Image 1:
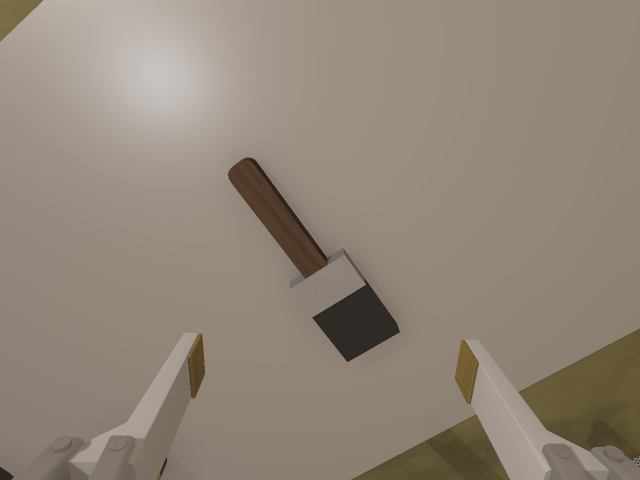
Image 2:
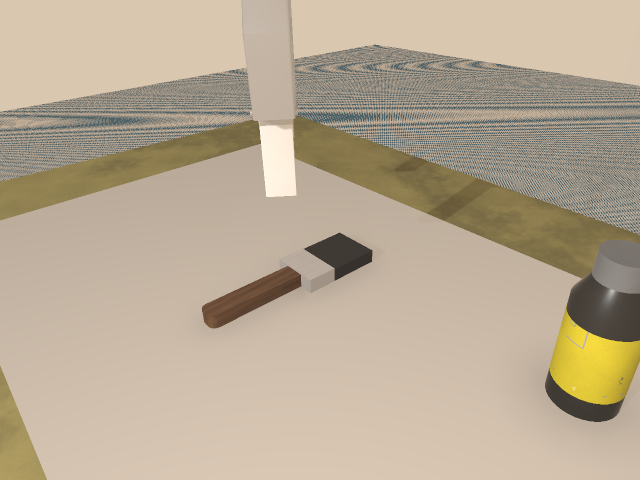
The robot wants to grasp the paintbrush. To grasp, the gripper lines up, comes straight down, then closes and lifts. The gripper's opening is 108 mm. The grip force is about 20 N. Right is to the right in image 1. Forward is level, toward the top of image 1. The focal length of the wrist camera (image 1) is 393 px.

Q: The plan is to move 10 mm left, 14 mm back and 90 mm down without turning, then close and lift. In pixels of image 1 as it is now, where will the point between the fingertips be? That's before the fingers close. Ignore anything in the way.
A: [311, 290]

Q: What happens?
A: The fingers miss it, and close on air.

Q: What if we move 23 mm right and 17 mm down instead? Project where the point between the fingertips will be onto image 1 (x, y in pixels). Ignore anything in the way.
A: [379, 334]

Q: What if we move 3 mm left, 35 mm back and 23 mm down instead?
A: [323, 386]

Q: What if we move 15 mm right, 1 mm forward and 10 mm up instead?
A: [369, 368]

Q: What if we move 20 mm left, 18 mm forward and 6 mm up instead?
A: [281, 327]

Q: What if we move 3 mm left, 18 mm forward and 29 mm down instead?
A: [322, 287]

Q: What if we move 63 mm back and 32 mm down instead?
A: [328, 417]

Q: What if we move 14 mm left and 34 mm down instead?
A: [302, 315]

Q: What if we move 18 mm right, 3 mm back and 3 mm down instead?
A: [372, 357]
